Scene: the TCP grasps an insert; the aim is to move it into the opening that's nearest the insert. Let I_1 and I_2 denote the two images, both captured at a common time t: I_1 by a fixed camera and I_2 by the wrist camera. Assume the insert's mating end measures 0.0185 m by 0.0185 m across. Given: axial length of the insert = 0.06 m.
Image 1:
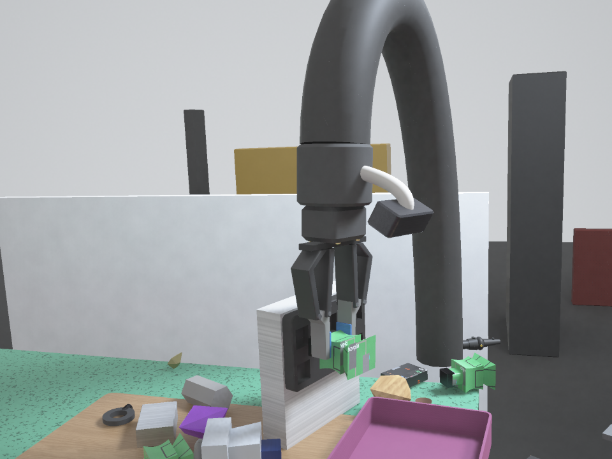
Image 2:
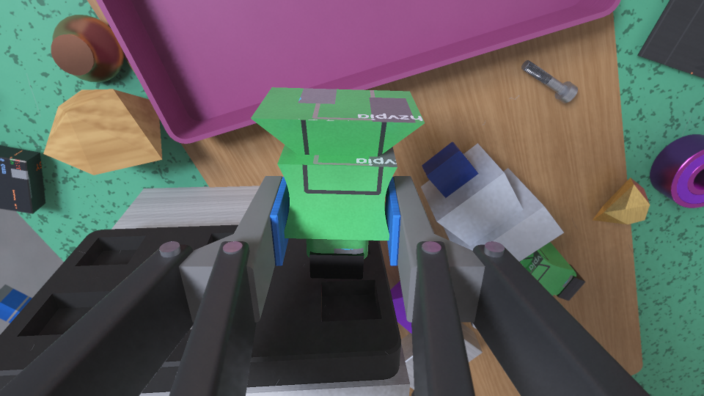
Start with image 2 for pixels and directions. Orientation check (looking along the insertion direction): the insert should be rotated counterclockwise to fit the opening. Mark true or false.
True

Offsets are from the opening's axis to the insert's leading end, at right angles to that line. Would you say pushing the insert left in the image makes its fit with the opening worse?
Yes

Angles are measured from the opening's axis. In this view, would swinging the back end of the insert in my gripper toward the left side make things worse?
No

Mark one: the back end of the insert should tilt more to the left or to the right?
left

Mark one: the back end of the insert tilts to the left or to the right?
right

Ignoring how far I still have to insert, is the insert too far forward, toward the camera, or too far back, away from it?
It's too far back.

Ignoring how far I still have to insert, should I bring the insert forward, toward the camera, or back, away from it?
I should bring it forward.
